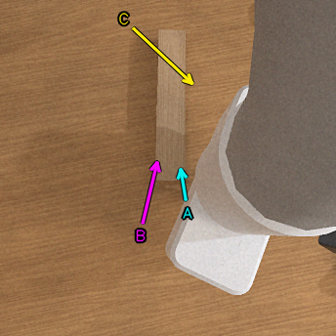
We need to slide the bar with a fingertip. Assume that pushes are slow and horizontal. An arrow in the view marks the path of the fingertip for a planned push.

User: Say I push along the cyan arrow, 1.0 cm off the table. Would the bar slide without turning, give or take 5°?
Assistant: Yes.
